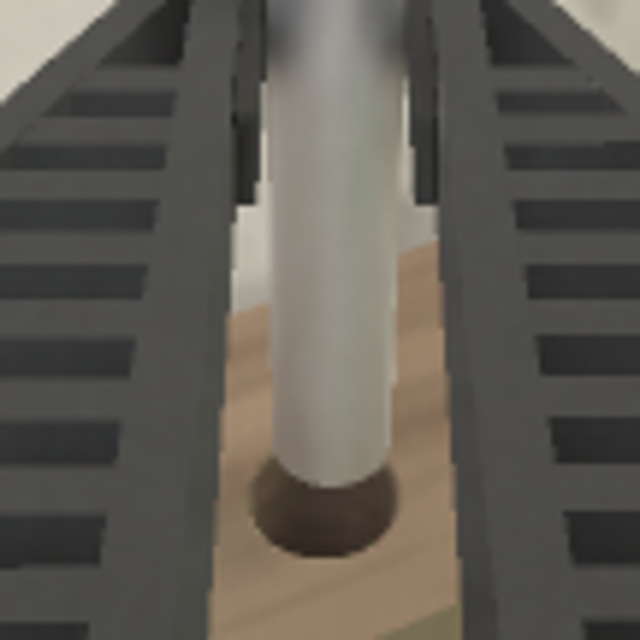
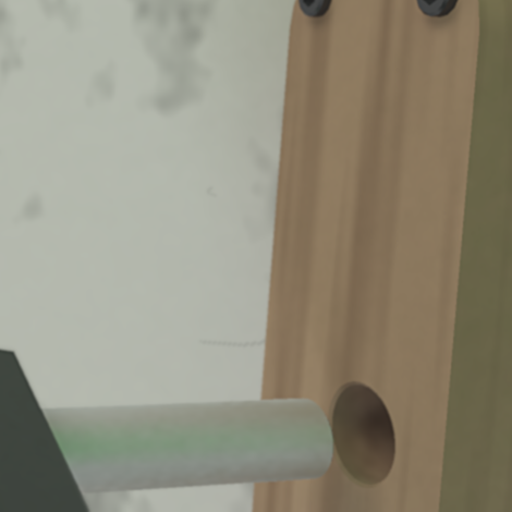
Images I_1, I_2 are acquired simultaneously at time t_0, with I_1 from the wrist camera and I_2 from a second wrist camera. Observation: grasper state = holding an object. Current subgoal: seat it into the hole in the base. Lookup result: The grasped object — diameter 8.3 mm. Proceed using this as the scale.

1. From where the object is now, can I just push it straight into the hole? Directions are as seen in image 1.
Yes. It's lined up and straight, so slide it straight in.
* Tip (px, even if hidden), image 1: [331, 442]
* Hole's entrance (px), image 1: [323, 495]
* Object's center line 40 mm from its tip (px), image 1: [336, 17]
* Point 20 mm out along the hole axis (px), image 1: [322, 313]
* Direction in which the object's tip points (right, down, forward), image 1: [-0.02, 0.75, 0.66]
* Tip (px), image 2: [311, 438]
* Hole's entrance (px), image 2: [360, 434]
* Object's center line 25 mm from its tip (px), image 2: [101, 448]
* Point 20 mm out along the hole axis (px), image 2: [201, 443]
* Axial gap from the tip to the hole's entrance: 7 mm
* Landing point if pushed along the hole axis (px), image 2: [365, 434]
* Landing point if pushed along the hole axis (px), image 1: [331, 503]

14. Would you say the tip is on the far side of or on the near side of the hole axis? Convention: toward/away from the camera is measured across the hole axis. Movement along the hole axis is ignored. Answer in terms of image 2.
Near side
